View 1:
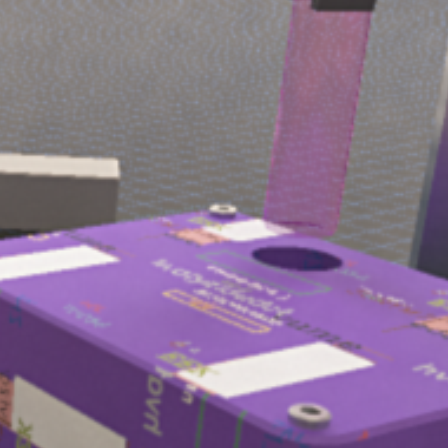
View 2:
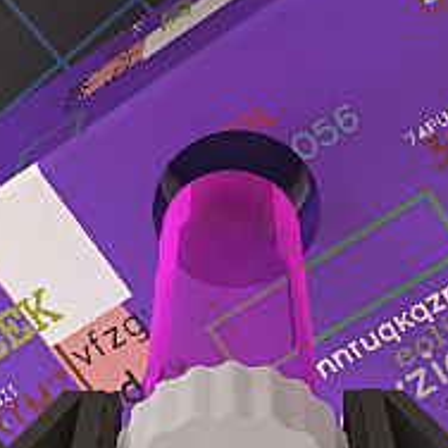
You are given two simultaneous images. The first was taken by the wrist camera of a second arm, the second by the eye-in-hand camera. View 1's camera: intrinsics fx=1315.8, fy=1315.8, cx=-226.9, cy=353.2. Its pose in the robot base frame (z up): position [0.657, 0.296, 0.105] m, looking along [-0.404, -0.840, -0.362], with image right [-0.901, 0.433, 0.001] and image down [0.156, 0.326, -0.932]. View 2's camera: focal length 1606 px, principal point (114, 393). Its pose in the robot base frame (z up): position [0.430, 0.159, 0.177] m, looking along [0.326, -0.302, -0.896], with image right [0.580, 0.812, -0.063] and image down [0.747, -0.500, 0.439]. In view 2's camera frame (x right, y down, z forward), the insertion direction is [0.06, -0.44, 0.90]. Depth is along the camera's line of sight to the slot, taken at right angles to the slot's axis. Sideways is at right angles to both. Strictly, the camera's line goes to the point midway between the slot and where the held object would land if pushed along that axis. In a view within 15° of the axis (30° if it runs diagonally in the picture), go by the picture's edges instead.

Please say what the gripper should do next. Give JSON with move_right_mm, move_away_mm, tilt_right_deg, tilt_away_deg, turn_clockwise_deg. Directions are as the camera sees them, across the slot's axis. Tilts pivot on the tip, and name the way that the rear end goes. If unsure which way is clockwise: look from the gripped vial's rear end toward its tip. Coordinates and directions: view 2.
{"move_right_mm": 0.6, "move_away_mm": -0.2, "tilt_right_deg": 0, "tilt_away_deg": 0, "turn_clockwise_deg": 0}

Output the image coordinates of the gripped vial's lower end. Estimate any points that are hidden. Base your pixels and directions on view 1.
(298, 229)

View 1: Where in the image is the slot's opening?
(296, 258)

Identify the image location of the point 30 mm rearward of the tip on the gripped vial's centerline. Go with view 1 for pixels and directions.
(324, 60)

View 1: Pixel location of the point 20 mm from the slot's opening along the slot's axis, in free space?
(313, 149)

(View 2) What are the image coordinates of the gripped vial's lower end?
(230, 233)

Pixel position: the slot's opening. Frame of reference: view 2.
(236, 211)

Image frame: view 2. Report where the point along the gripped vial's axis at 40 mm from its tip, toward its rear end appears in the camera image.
(231, 438)

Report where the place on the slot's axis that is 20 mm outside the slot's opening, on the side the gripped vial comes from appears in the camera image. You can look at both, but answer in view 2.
(237, 293)

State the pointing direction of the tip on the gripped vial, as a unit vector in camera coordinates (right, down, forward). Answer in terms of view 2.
[0.06, -0.44, 0.90]

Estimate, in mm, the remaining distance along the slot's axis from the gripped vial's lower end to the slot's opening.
5.2 mm

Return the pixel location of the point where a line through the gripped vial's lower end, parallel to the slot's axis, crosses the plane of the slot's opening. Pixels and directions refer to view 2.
(230, 213)

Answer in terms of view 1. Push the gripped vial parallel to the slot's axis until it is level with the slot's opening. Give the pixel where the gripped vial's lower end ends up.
(294, 257)
